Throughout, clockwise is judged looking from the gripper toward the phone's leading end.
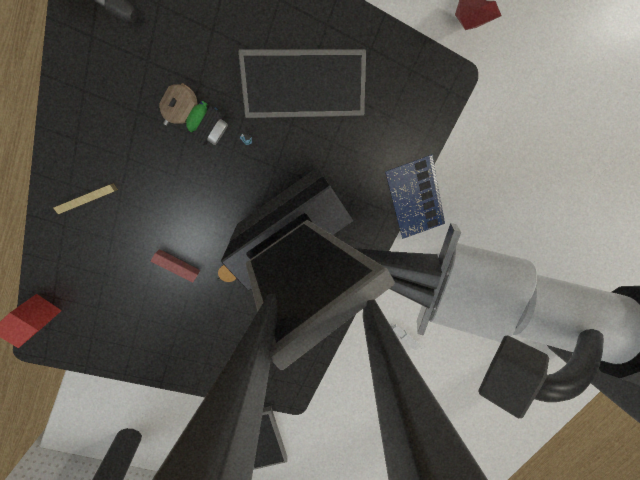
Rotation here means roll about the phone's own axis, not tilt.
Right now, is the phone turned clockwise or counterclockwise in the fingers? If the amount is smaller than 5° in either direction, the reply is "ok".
Counterclockwise
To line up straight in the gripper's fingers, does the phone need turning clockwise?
Yes
